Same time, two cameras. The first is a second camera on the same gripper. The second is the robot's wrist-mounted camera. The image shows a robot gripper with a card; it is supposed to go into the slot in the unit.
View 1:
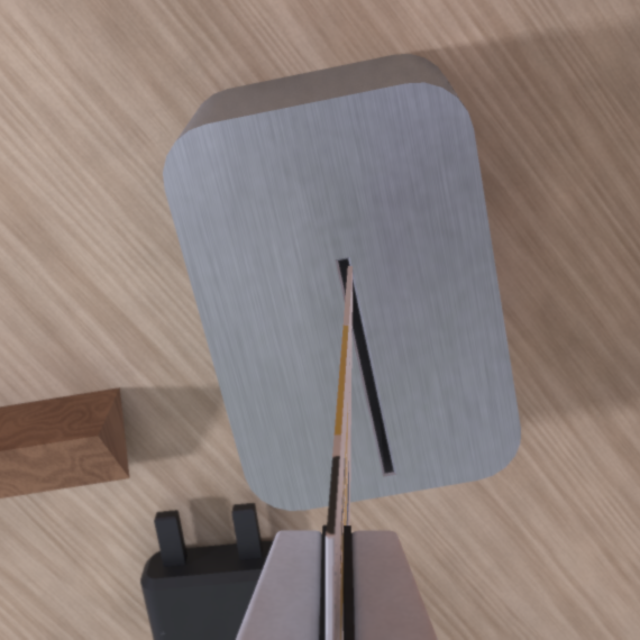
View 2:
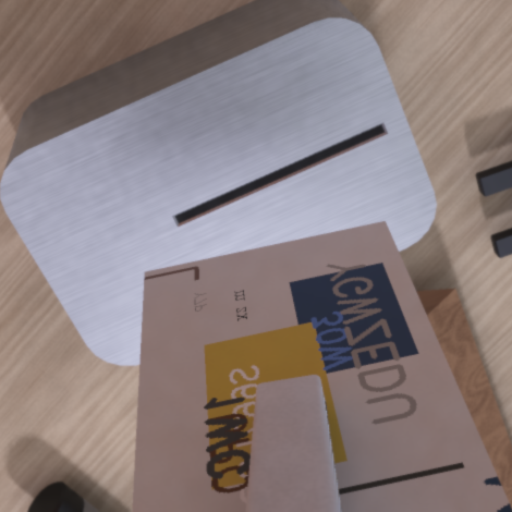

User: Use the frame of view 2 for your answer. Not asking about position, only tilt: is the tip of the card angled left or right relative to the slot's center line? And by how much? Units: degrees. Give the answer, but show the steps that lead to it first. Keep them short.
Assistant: Tip at [265, 247]
30 mm back along its center line: [280, 331]
If it were straight, that would be at [287, 324]
The difference has a component of 9.0 px left
At about 5.3 px/mm, that's 9.0 / 5.3 = 1.7 mm
Its rear end leans asin(1.7 / 30) = 3° that way, so its tip points right
Final answer: 3 degrees right
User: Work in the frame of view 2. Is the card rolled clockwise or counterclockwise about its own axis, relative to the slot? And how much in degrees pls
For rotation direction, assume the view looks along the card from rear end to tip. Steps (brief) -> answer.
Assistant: Across its tip, its midline runs from [151, 271] to [379, 223]
Matched to the slot, that would run from [159, 290] to [373, 203]
So it's rolled about 12° clockwise
Final answer: 12 degrees clockwise
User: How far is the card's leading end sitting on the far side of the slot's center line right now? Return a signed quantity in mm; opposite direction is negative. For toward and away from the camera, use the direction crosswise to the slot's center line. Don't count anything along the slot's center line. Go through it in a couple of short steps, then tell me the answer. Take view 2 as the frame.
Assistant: View 2: tip at [265, 247], slot at [280, 175]
View 1: tip at [349, 394], slot at [367, 371]
Let g be the gap along the axis, d the offset away from view 2's camera, and s the offset to the right in view 2
s ≈ -8.6 mm
In view 2 it looks 13.7 mm out along the axis: 0.43 g + 0.9 d + 0.04 s = 13.7
In view 1 it looks -3.9 mm across the axis (right is positive): -1.0 d + 0.03 s = -3.9
Solving: g = 25.0 mm, d = 3.6 mm
Final answer: +3.6
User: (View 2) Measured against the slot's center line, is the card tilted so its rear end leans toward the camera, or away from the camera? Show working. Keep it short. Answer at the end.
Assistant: Tip at [265, 247]
30 mm back along its center line: [280, 331]
If it were straight, that would be at [287, 324]
The difference has a component of 4.2 px away from the camera
At about 4.46 px/mm, that's 4.2 / 4.46 = 0.9 mm
Its rear end leans asin(0.9 / 30) = 2° that way, so its tip points toward the camera
Final answer: away
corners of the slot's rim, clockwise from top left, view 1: [338, 261], [348, 259], [394, 472], [384, 474]
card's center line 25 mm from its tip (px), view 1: [345, 460]
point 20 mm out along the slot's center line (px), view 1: [370, 418]
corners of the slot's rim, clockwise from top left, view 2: [175, 216], [382, 125], [385, 133], [179, 224]
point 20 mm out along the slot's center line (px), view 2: [294, 211]
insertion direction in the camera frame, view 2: [-0.14, -0.35, 0.93]
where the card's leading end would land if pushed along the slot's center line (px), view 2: [251, 198]
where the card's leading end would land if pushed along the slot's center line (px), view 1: [347, 339]
